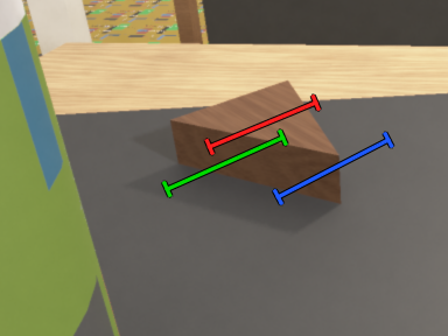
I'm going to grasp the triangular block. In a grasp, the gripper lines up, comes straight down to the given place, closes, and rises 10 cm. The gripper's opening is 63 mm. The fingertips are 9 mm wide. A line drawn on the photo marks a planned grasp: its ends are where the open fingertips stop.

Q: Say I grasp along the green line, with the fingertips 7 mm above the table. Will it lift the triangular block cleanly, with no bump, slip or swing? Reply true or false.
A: false
